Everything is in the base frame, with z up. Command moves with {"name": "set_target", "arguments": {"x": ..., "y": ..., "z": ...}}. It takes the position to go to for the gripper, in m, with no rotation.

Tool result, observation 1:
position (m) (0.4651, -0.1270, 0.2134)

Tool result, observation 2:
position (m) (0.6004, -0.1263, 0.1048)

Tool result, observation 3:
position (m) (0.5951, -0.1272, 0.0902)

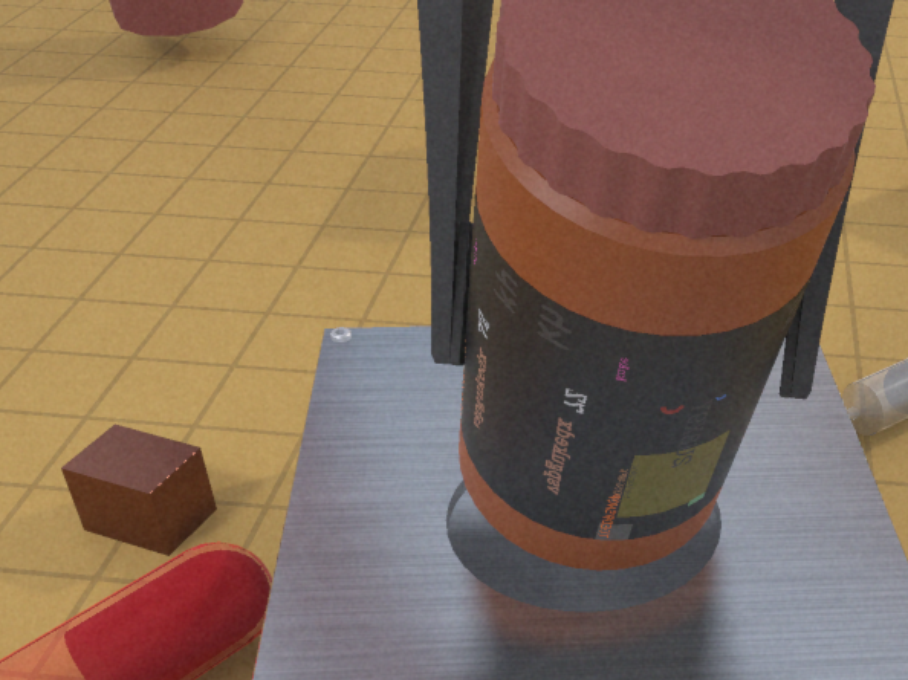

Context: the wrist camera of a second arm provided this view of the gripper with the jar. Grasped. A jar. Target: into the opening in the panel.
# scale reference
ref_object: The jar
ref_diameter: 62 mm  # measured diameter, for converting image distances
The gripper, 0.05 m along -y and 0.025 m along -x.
{"name": "set_target", "arguments": {"x": 0.5701, "y": -0.1772, "z": 0.0902}}
